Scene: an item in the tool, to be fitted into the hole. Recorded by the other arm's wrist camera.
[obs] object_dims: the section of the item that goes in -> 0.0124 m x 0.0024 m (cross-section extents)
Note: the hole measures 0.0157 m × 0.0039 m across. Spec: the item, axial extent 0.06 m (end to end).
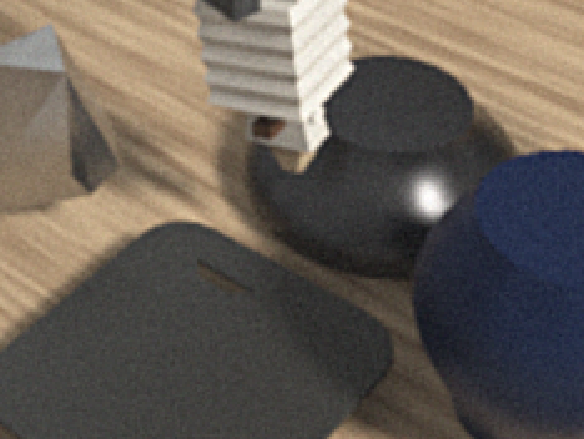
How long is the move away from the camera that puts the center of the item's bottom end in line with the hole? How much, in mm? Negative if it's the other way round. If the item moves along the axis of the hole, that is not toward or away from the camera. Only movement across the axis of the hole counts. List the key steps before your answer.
Tip at (290, 169), hole at (219, 278)
Gap along the axis ≈ 15.9 mm
Pushed straight in, it lands at (286, 221)
Its miss has a component of 61.3 px further from the camera
Scale that way ≈ 3.09 px/mm
Offset = 61.3 / 3.09 = 19.8 mm
Answer: -19.8
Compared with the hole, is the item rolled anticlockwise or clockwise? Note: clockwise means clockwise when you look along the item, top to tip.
anticlockwise
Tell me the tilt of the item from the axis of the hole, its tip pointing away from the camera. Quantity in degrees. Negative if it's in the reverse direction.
-6
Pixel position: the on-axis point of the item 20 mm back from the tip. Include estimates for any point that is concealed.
(281, 93)
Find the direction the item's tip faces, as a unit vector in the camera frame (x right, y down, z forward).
[0.21, 0.80, 0.56]
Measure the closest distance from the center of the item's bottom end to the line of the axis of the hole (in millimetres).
24.4
